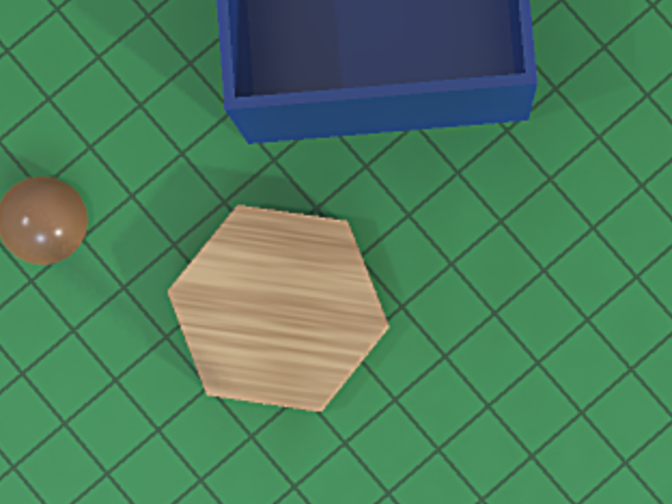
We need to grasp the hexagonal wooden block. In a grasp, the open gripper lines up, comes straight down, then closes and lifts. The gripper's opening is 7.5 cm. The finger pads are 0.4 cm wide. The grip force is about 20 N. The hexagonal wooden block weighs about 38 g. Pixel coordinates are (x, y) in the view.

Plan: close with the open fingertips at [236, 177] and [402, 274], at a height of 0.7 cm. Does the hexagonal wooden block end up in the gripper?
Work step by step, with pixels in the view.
Way in: clear.
The fingers overlap it by 0.7 cm from their tips.
They meet a corner or a slope.
That's too steep for friction to hold.
Answer: No.
